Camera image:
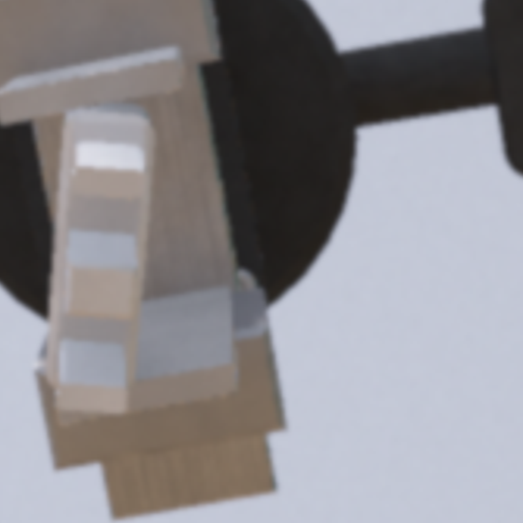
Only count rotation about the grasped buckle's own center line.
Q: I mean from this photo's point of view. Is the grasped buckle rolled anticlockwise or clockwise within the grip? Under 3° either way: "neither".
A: Clockwise

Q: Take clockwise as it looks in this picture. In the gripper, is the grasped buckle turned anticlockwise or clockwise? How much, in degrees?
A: 15.4° clockwise

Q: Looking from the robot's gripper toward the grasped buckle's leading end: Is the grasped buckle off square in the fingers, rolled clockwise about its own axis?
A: No
